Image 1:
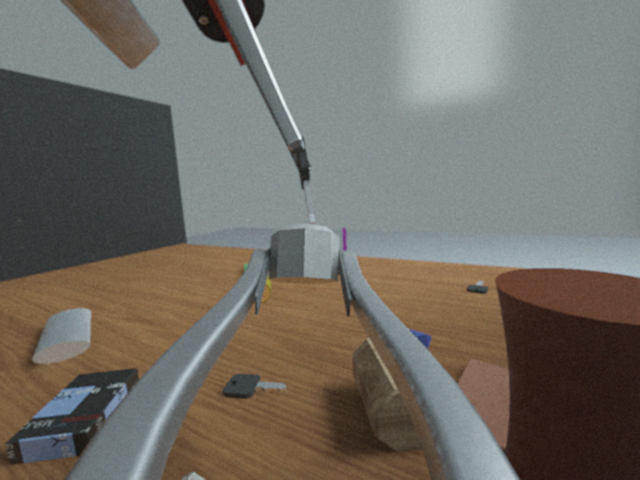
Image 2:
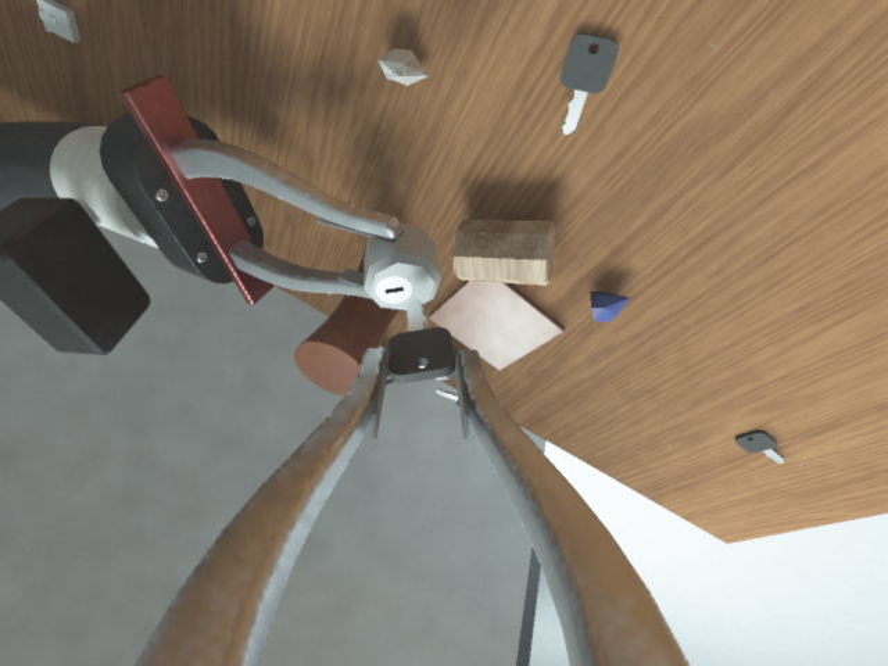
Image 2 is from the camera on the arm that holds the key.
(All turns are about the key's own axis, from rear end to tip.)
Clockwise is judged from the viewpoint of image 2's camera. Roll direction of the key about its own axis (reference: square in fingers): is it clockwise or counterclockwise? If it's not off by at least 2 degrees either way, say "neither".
counterclockwise
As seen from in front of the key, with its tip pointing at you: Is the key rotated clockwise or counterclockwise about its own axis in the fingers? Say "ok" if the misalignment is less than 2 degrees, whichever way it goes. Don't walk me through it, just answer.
clockwise
